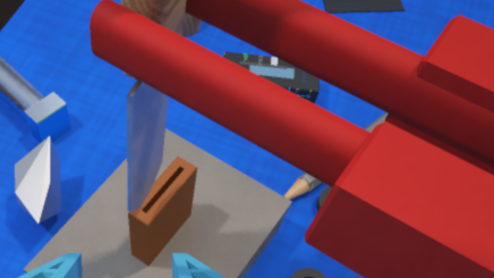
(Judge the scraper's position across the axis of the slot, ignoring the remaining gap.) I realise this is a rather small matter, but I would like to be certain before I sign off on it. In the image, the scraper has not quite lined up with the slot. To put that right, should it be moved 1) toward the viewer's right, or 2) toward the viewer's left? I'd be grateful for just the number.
1

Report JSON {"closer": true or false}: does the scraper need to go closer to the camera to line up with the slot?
{"closer": false}

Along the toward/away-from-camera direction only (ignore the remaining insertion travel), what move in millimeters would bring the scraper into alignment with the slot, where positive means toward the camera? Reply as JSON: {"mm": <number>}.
{"mm": -10}

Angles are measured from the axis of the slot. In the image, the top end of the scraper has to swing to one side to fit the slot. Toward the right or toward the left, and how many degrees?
Toward the left, 2°

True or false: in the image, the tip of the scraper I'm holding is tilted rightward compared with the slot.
False

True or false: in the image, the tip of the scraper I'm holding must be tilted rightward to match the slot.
True

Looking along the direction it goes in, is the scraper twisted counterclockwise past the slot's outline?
Yes.

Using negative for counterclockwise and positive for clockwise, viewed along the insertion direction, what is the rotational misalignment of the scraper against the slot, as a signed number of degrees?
-11°

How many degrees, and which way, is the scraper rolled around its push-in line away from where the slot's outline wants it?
11° counterclockwise.

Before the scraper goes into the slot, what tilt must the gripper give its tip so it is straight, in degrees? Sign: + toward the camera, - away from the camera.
-3°

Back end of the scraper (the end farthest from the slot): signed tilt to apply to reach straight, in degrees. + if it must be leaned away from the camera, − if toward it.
-3°

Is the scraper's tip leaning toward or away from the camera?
It's leaning toward the camera.
